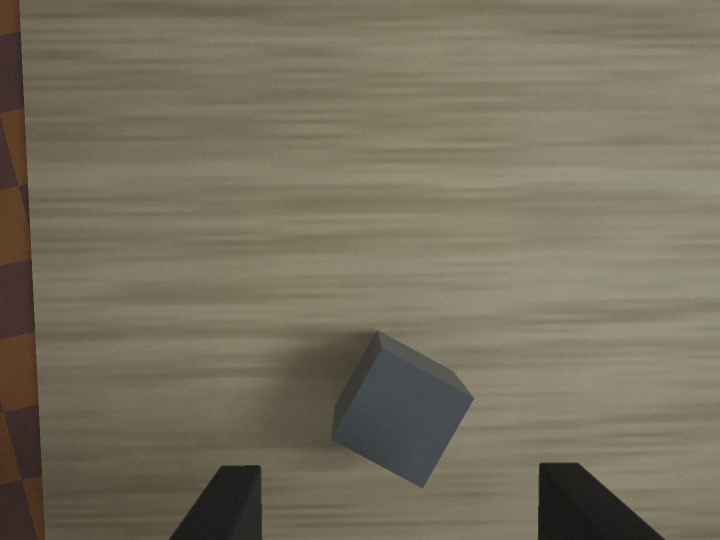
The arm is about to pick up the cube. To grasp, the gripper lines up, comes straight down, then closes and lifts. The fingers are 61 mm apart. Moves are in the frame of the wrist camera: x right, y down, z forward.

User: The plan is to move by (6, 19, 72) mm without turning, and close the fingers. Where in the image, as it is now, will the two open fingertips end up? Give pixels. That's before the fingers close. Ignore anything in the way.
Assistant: (316, 472) and (484, 471)

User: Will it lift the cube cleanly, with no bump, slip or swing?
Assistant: No

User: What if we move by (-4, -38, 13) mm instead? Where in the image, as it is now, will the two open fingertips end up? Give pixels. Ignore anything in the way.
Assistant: (256, 333) and (504, 332)

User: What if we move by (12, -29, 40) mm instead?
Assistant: (328, 352) and (532, 351)

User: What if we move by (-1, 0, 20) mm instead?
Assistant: (273, 478) and (508, 476)
